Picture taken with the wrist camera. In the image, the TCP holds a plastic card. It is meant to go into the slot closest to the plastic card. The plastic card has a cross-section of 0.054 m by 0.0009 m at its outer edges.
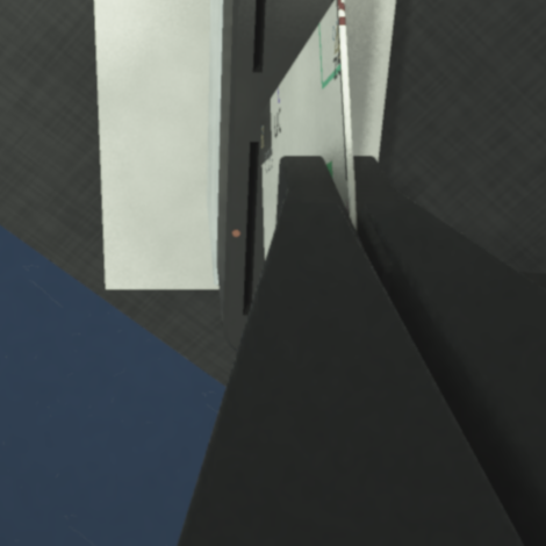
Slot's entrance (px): (250,232)
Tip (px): (265,221)
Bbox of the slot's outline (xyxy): [242, 141, 259, 315]
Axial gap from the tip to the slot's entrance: 18.3 mm
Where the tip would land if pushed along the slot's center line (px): (257,186)
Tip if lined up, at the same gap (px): (257,270)

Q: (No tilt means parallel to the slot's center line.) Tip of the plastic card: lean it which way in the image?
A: Right

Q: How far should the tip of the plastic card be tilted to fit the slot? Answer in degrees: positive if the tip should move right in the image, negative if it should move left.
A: +7.4°

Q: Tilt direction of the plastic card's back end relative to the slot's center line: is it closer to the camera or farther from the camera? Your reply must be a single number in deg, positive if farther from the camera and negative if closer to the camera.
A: -32.4

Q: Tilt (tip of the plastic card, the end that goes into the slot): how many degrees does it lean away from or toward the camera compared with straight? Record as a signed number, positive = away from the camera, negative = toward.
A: 32.4°

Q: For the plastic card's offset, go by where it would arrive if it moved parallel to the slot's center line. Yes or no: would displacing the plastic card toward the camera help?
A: No

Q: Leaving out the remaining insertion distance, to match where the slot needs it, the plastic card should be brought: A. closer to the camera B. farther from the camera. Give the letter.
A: B

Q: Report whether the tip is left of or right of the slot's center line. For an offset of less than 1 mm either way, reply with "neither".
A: Right

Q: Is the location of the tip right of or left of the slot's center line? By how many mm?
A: Right, 4.4 mm
